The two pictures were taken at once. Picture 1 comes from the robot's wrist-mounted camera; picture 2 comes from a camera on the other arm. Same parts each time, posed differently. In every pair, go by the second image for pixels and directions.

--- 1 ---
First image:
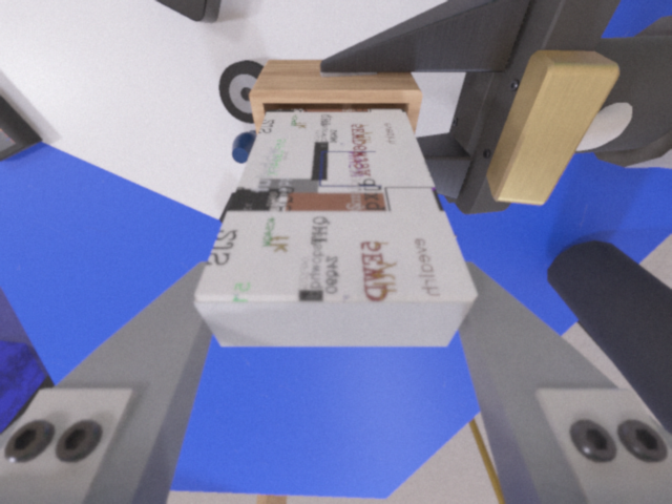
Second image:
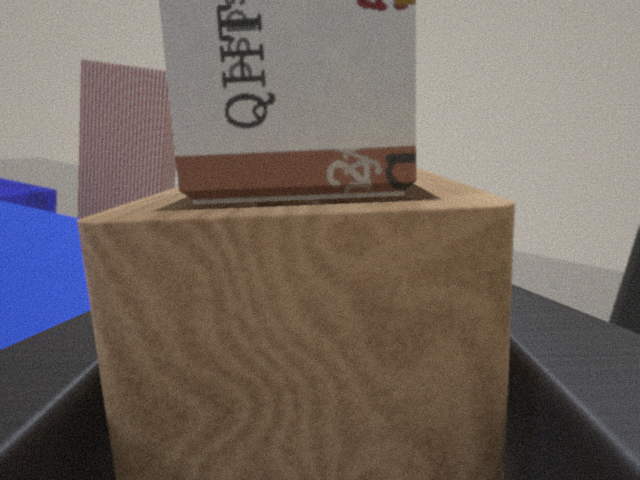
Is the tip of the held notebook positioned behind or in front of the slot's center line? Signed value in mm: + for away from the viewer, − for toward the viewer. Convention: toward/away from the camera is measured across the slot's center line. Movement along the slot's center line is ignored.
0.0
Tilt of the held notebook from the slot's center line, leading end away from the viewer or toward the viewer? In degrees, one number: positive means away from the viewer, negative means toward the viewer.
0
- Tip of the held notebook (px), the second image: [309, 175]
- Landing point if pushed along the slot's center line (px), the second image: [309, 177]

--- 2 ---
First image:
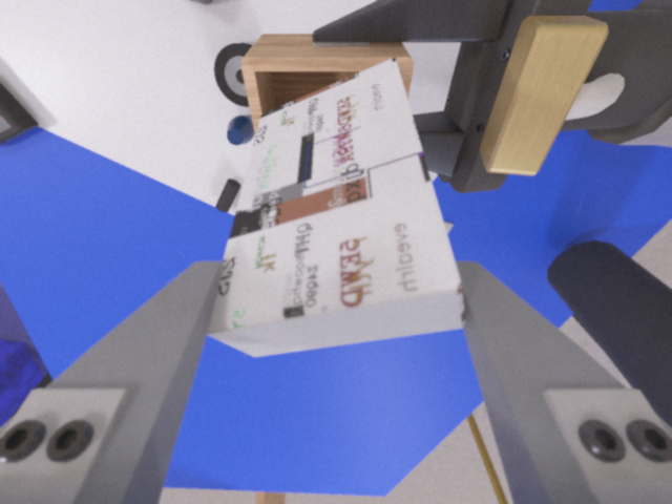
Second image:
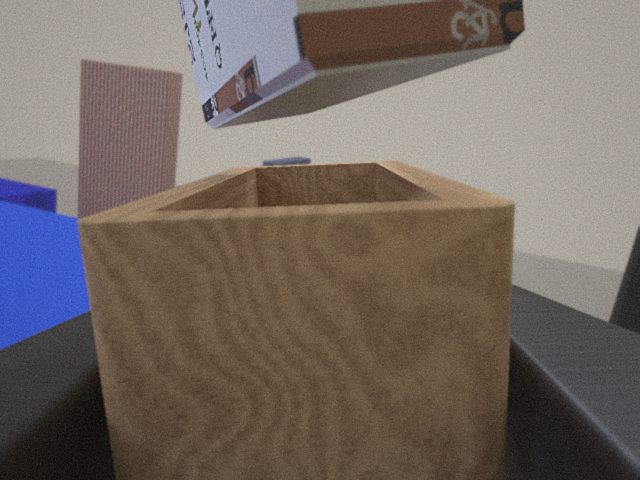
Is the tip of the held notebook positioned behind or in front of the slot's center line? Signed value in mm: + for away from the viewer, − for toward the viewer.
-2.7
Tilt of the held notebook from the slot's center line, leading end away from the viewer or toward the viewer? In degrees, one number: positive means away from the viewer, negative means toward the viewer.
0
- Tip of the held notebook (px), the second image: [311, 102]
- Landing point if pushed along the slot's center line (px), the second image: [315, 178]
